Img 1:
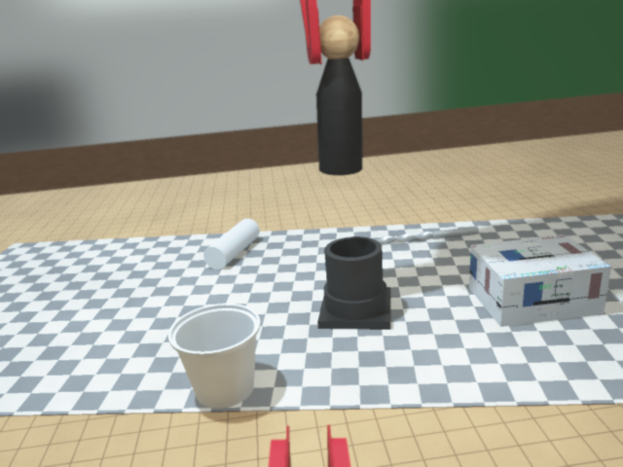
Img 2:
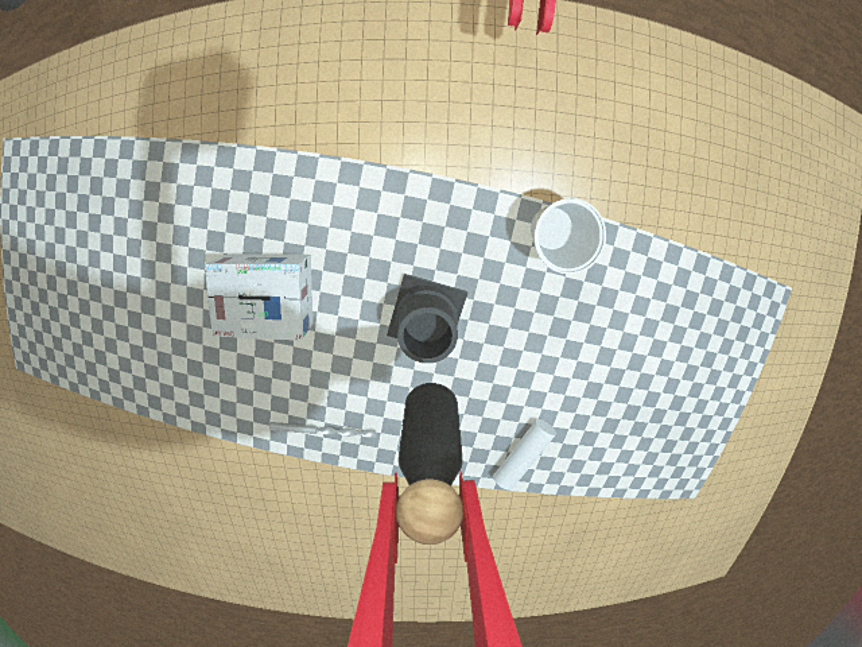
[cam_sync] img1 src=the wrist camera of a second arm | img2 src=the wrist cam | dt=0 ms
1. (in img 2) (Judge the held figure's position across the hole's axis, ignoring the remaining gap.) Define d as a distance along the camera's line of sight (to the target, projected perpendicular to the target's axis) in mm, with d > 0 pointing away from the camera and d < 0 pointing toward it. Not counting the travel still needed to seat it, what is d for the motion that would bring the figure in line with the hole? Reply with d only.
-18
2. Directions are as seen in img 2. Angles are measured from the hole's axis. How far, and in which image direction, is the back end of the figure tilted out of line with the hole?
1.9° to the left
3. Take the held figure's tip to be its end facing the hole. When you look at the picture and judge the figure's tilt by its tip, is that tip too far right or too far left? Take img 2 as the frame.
The tip is too far right.
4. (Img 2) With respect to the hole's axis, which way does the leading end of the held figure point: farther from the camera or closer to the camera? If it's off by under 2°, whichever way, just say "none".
none
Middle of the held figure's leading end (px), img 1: [340, 169]
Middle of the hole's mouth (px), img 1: [353, 247]
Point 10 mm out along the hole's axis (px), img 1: [352, 230]
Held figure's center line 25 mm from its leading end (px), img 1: [339, 123]
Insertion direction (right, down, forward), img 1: [0.08, 0.92, 0.38]
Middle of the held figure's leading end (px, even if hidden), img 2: [431, 405]
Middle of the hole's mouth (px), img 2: [427, 336]
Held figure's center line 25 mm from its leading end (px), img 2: [430, 437]
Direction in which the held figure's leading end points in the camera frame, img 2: [0.01, -0.34, 0.94]
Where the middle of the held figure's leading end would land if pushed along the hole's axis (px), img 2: [429, 368]
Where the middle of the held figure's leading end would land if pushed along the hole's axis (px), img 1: [344, 235]
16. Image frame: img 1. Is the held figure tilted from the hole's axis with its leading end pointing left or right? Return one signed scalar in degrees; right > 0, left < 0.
-1.9
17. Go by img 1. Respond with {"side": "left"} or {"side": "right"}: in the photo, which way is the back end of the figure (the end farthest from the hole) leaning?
{"side": "right"}
